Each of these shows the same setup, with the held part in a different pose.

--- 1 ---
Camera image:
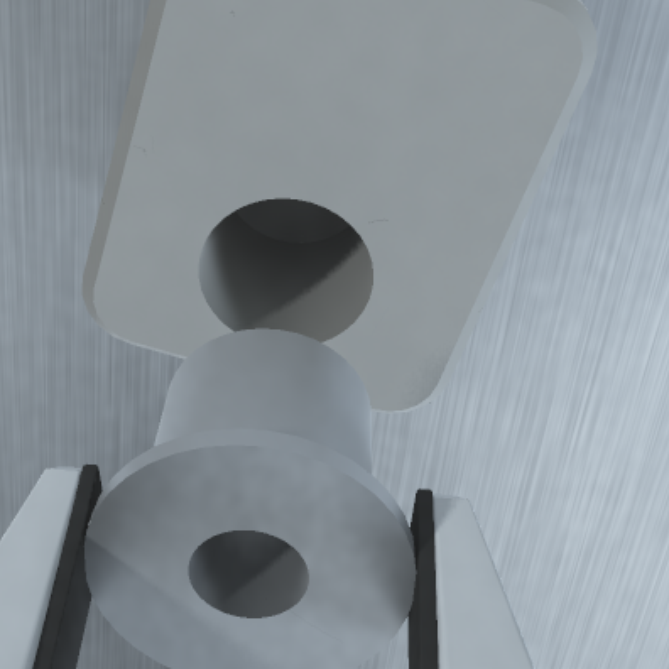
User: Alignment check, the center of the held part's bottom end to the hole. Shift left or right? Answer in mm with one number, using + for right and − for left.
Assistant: 0
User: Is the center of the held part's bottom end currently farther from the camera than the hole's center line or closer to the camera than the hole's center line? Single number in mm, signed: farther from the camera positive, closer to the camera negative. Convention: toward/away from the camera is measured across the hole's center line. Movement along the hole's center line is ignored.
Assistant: 0
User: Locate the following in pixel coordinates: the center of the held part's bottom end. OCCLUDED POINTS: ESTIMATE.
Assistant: (268, 413)

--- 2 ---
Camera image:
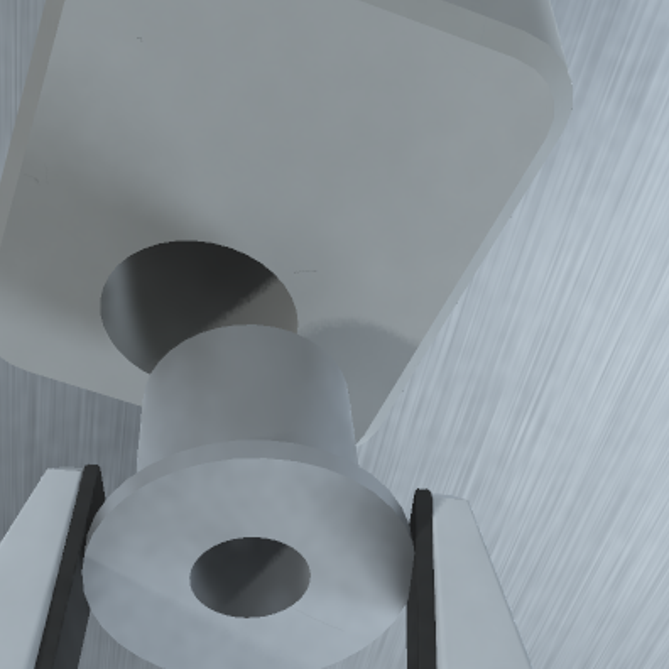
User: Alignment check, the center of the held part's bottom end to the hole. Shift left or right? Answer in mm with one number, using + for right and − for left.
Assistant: -7
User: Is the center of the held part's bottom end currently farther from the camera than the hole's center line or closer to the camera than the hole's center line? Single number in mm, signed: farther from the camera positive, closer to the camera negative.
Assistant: 1
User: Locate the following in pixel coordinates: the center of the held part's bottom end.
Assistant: (246, 405)

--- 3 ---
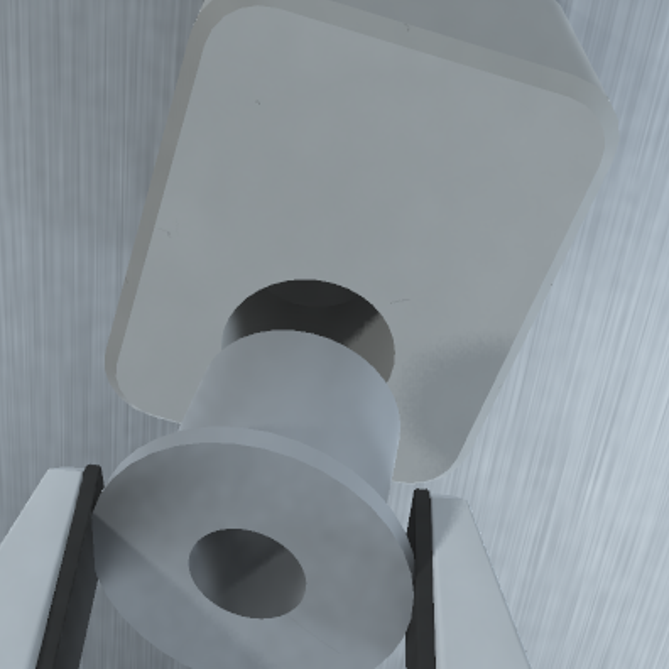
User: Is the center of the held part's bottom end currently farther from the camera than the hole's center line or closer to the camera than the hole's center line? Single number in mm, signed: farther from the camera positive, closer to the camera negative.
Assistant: -9
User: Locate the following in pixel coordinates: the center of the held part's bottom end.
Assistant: (297, 416)
